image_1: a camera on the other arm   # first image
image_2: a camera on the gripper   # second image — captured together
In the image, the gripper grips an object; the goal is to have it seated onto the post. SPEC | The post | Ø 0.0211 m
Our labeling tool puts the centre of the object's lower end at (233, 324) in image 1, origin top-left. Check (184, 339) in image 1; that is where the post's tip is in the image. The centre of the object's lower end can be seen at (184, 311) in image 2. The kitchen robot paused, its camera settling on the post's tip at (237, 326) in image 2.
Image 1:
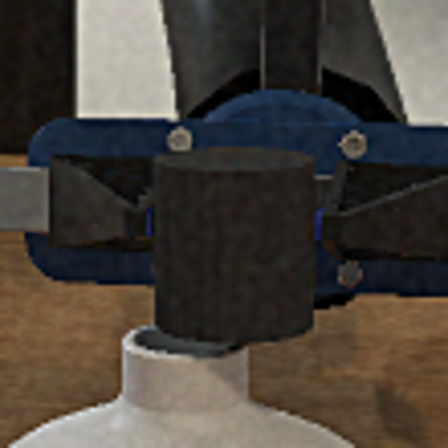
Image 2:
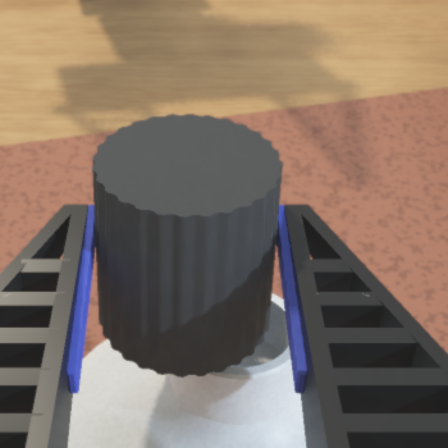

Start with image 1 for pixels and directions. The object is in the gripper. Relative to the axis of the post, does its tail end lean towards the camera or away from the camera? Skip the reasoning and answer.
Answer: Away
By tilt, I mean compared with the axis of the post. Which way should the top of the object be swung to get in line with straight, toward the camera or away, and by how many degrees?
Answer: Toward the camera, 2°
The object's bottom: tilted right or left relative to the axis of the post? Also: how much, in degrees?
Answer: Right, 1°
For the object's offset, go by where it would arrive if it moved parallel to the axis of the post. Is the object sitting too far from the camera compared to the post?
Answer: No
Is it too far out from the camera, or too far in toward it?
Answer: Too far in toward the camera, 0.9 mm.
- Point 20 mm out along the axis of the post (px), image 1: (185, 221)
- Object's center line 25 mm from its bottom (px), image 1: (233, 174)
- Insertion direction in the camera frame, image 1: [0.01, 0.98, 0.22]
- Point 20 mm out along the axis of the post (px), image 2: (240, 219)
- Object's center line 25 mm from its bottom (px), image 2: (187, 175)
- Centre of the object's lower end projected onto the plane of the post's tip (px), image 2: (184, 326)
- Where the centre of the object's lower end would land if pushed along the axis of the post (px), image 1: (233, 341)
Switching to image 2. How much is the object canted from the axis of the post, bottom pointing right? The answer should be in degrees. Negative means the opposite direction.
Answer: -1
